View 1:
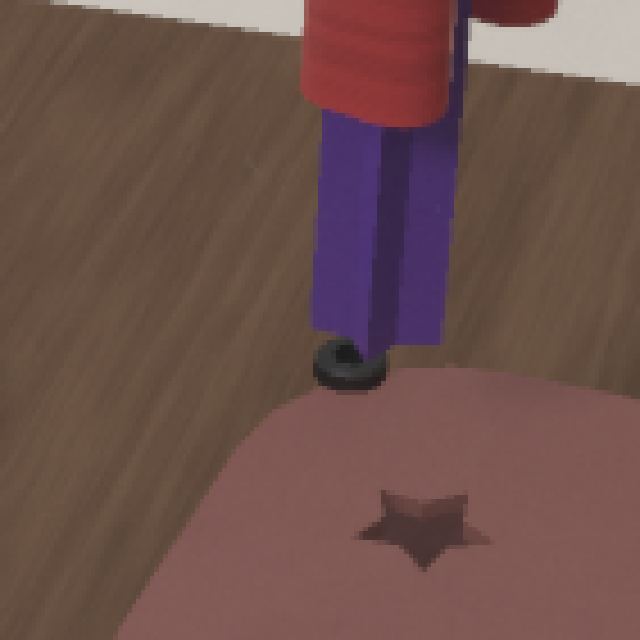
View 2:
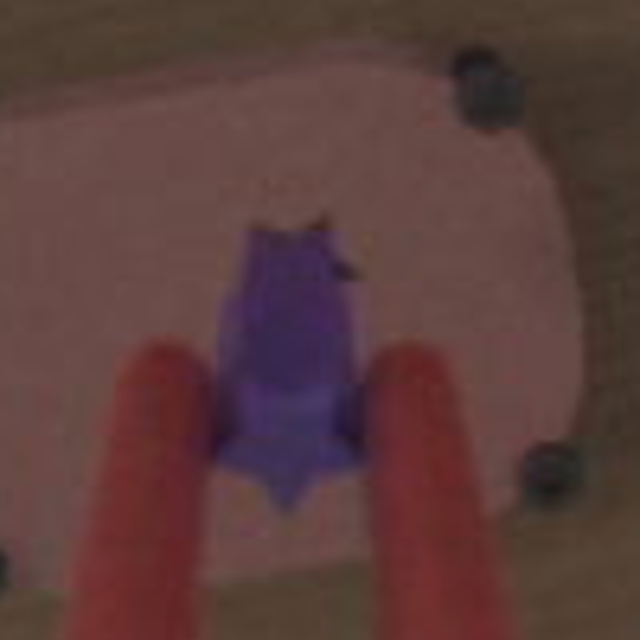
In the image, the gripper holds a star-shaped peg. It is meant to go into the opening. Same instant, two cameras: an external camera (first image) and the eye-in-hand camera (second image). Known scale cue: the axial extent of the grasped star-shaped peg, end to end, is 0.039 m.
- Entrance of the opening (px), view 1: (423, 526)
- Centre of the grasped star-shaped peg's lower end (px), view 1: (379, 324)
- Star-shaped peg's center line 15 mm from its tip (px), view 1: (391, 166)
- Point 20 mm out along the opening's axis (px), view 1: (440, 329)
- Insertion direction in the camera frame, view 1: [0.04, 0.73, 0.68]
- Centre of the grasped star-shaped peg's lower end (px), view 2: (287, 278)
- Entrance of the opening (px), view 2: (300, 270)
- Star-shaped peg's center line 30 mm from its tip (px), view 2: (286, 397)
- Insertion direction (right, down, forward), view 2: [-0.01, -0.28, 0.96]
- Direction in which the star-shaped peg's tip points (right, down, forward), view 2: [-0.01, -0.28, 0.96]
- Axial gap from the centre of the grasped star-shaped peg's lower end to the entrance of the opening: 19.4 mm
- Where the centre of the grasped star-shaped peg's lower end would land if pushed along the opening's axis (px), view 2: (287, 218)
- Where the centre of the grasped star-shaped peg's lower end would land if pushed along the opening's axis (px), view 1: (365, 515)
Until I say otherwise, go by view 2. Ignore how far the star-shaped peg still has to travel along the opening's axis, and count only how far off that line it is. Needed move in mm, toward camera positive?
-5.1 mm
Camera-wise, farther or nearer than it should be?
Nearer
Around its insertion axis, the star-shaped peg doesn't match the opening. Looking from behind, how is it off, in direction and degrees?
Clockwise by 11°
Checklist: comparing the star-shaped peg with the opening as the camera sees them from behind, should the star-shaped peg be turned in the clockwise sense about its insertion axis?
No
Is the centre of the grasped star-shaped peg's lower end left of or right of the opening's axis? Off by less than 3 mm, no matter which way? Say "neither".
neither
